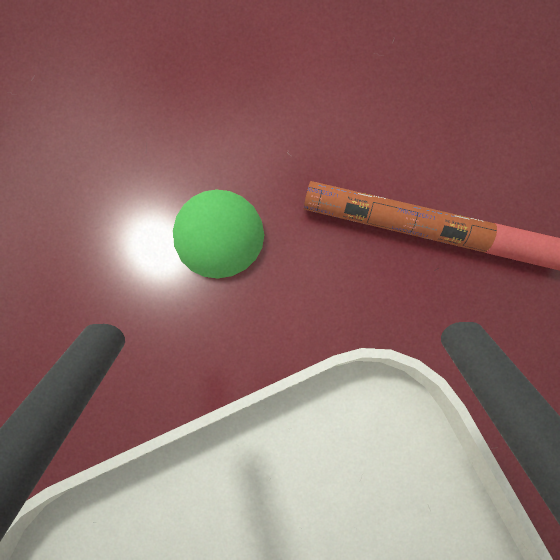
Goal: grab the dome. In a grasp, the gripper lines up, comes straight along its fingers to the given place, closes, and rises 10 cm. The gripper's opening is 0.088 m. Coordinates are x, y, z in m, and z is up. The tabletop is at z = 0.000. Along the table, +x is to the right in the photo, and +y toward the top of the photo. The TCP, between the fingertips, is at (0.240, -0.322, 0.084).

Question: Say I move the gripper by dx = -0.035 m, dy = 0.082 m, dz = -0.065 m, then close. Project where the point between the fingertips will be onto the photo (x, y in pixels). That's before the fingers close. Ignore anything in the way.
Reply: (216, 199)

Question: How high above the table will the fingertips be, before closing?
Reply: 0.020 m

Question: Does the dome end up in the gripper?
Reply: No.

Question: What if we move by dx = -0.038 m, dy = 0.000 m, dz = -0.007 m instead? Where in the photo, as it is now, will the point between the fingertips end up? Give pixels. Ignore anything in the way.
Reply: (157, 337)

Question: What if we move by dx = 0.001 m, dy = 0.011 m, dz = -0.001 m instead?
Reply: (284, 296)

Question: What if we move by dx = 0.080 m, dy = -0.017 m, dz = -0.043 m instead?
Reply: (492, 396)

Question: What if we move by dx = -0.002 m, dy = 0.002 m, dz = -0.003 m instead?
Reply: (275, 329)
